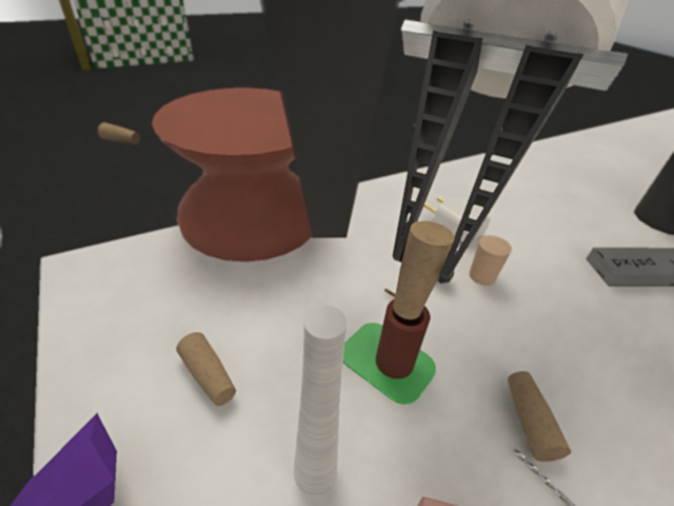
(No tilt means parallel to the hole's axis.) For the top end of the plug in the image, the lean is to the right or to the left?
right
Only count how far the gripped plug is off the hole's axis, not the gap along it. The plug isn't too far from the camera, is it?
No, it isn't.
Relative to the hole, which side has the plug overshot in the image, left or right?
Left
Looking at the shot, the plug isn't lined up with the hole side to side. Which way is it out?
Left
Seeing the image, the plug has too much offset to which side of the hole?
The left
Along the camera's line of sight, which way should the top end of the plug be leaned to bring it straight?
Toward the camera
